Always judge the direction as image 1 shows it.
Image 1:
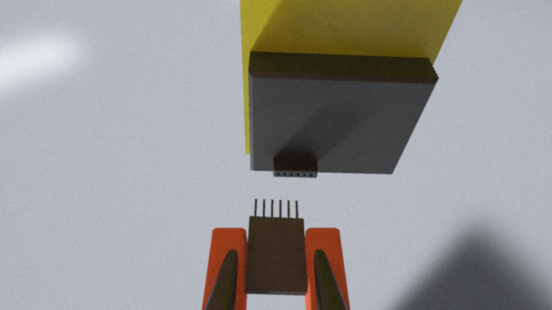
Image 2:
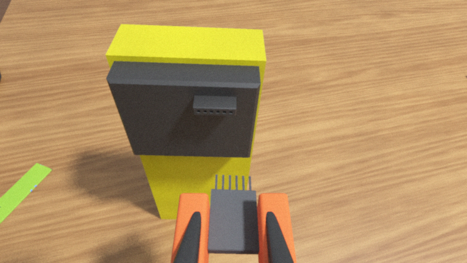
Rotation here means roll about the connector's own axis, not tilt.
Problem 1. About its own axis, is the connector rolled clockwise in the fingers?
yes
